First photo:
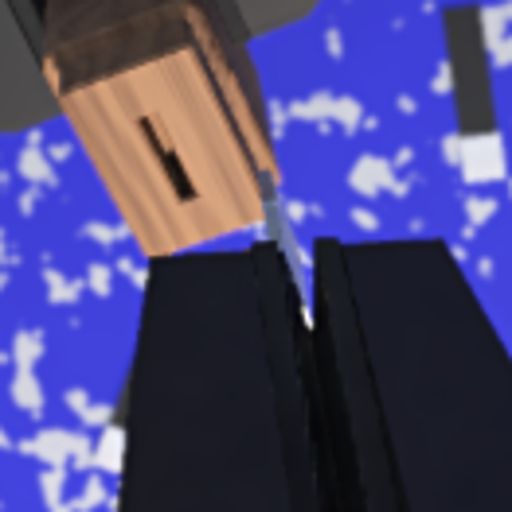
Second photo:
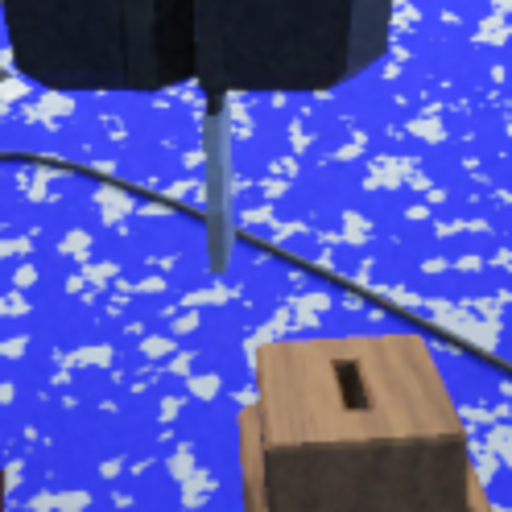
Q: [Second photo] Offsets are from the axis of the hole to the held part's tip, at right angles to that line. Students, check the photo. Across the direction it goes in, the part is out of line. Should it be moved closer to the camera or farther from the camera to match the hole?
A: Closer

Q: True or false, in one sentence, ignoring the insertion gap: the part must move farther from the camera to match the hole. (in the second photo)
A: False, it must not move farther from the camera.

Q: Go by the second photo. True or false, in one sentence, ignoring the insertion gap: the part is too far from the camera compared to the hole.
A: True, it is too far from the camera.

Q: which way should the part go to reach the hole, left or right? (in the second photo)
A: right

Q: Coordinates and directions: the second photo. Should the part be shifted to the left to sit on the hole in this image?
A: No
